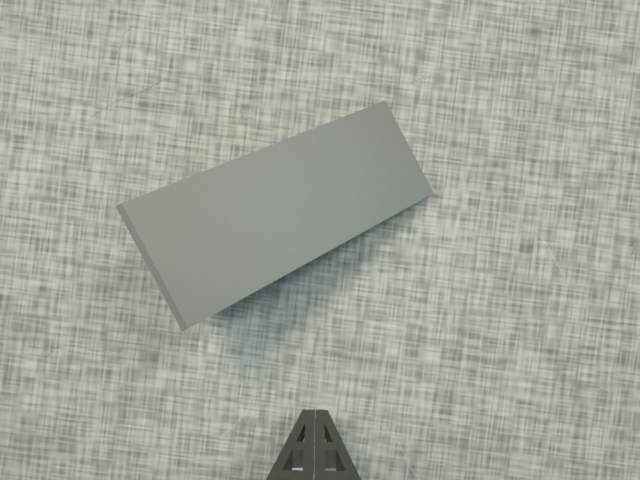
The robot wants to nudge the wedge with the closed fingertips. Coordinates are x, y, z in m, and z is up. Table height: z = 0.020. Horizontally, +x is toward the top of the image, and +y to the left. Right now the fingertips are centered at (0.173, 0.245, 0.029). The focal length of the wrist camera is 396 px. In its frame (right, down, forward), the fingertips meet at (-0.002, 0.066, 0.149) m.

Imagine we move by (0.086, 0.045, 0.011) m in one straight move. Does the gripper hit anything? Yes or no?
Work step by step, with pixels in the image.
Path of the gripper's tip: (315, 414) to (185, 181)
Height above the table: 0.009 m to 0.020 m
After 0.049 m, a finger hits the wedge at (240, 296).
Answer: Yes
